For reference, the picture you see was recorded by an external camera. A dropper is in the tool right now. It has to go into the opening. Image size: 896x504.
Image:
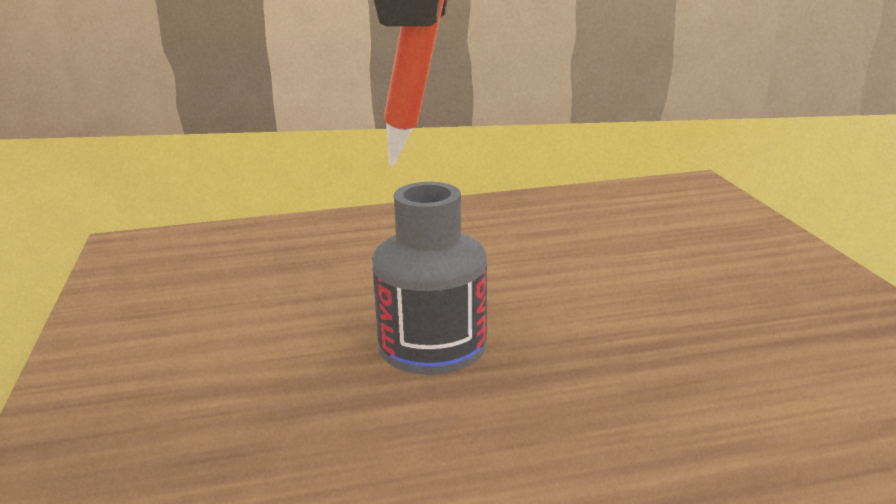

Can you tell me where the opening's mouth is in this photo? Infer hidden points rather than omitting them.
(427, 193)
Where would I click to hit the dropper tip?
(391, 164)
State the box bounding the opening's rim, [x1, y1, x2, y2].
[403, 184, 451, 202]
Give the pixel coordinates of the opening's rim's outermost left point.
(402, 194)
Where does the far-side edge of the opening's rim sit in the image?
(426, 184)
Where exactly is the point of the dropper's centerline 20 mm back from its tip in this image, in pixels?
(402, 113)
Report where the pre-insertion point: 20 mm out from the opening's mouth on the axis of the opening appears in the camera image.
(425, 141)
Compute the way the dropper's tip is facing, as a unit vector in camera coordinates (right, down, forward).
[-0.21, 0.81, 0.54]
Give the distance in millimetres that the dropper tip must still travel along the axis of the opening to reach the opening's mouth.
11 mm
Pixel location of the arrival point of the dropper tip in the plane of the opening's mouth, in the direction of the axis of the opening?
(393, 193)
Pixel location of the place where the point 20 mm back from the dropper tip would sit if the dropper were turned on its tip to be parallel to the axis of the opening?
(388, 110)
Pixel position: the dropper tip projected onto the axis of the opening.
(426, 164)
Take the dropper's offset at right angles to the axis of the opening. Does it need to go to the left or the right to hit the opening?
right
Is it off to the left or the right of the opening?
left
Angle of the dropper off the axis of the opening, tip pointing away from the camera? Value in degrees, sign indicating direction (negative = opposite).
+8
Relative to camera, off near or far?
Far
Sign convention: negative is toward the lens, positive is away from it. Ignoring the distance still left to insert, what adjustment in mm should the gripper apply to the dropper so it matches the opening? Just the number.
-2
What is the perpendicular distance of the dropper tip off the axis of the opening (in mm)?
12
